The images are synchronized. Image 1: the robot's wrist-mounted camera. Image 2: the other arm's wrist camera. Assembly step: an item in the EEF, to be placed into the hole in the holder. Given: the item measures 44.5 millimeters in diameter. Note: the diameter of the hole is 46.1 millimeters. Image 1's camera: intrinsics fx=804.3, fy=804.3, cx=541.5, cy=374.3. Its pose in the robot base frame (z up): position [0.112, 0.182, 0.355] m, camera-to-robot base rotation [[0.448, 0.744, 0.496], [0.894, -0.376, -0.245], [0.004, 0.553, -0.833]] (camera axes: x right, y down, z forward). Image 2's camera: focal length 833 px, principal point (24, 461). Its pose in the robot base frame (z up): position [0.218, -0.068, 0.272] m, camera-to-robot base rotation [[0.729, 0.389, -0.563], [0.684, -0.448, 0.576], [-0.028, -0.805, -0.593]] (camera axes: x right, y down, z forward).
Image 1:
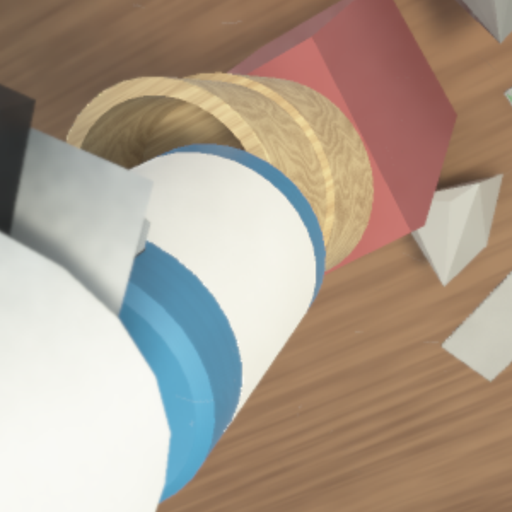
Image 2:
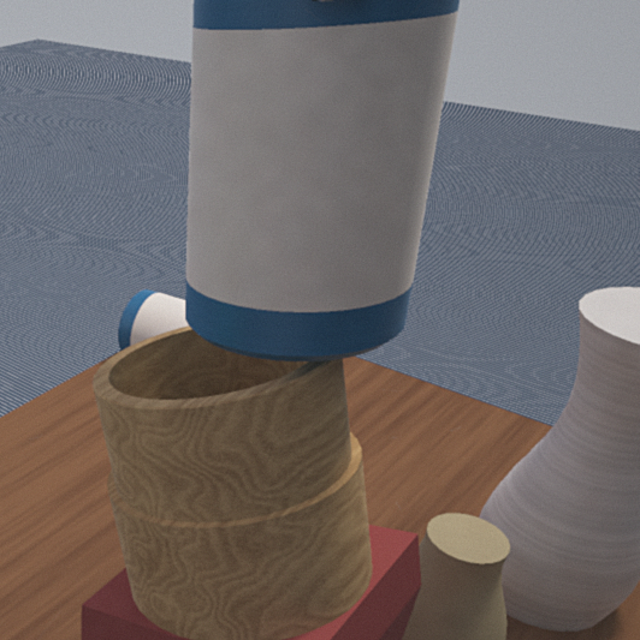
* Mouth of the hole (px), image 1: (169, 202)
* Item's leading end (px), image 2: (290, 323)
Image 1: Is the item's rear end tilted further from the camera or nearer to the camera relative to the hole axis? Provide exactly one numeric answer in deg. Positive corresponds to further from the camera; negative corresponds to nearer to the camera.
-5
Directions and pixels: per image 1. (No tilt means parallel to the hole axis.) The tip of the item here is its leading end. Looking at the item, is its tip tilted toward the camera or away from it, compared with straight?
away
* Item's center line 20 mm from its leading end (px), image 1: (193, 274)
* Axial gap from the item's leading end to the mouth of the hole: 4.2 mm
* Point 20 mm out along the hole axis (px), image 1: (113, 212)
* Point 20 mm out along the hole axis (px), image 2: (196, 268)
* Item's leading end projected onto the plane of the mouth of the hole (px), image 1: (236, 240)
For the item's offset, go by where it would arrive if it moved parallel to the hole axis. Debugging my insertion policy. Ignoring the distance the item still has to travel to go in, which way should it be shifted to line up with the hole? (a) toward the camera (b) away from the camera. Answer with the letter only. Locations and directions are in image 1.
b
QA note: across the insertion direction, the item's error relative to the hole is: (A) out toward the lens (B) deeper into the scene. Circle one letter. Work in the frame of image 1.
A
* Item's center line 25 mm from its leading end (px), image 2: (302, 204)
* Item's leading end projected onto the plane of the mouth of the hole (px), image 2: (293, 342)
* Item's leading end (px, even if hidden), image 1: (227, 243)
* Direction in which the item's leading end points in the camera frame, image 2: [0.07, 0.86, 0.50]
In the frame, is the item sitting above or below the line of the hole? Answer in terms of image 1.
Below
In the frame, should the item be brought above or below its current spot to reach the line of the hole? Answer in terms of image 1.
Above
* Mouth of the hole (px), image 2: (211, 356)
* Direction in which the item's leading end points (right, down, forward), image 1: [0.00, -0.45, 0.89]
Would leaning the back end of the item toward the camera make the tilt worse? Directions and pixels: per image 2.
Yes
